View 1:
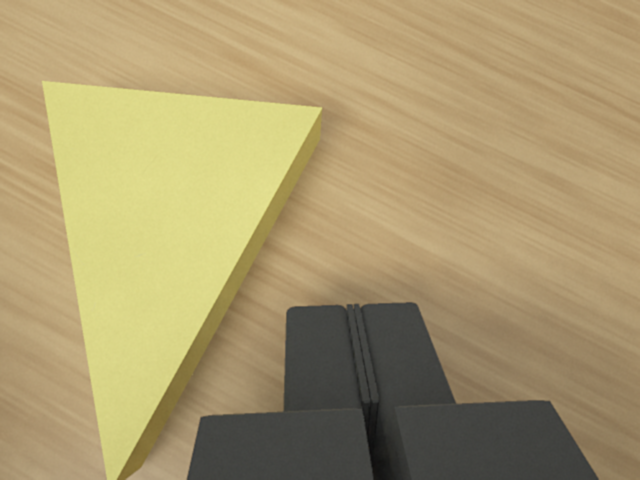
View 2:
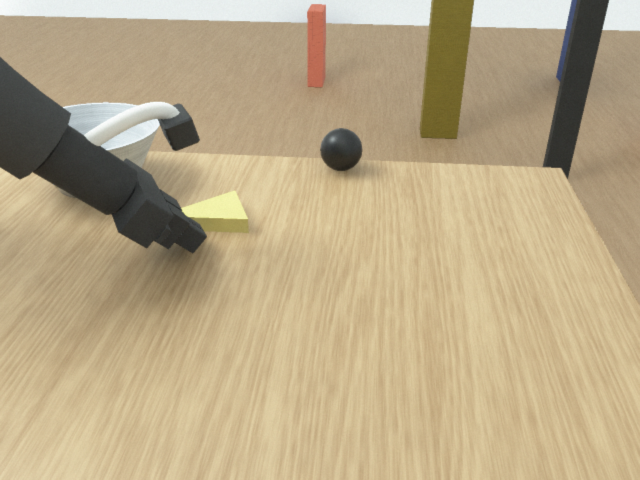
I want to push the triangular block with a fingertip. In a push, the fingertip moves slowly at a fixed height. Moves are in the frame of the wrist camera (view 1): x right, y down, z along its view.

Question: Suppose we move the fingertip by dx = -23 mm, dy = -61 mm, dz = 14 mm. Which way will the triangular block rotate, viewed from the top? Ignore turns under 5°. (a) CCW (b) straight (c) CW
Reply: a
